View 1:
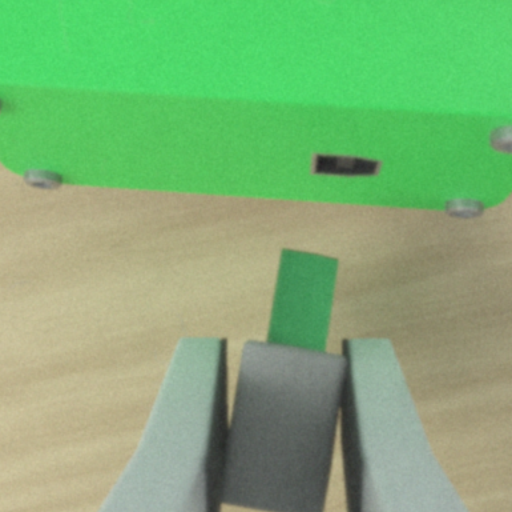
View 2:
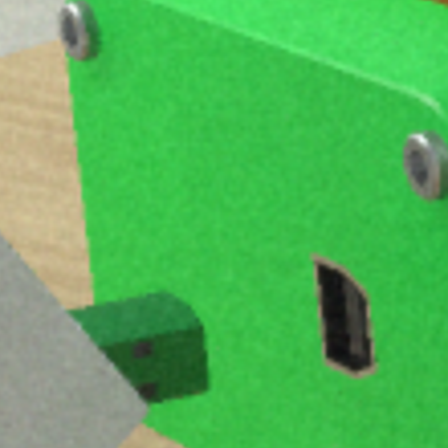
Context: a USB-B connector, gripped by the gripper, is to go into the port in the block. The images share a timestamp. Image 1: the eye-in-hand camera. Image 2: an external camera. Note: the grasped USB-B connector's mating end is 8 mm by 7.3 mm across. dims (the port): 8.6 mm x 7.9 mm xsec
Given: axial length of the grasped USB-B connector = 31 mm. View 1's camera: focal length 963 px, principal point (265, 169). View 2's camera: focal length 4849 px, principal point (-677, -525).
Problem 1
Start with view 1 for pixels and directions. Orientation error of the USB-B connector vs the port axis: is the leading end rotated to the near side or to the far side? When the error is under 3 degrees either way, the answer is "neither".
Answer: neither
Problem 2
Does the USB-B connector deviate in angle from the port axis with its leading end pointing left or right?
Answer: Right
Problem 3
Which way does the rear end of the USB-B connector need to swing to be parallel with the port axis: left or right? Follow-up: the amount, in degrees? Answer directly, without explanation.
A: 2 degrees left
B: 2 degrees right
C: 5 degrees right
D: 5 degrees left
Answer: C
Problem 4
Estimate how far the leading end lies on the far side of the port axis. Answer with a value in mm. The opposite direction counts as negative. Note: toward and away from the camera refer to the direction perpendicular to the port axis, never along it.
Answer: 0.4
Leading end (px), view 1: (309, 258)
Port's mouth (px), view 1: (345, 166)
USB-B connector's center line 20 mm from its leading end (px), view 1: (284, 417)
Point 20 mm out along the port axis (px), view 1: (337, 318)
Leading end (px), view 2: (191, 346)
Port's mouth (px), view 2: (345, 320)
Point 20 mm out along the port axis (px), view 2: (131, 370)
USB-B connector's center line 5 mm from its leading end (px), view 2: (135, 357)
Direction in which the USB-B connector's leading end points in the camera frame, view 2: [0.97, -0.15, 0.20]
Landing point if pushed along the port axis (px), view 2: (322, 316)
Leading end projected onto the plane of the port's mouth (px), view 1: (315, 165)
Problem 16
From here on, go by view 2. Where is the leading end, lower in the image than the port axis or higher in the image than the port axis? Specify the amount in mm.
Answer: Higher, 0.8 mm
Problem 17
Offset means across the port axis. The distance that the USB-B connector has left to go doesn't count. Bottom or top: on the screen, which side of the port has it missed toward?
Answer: top
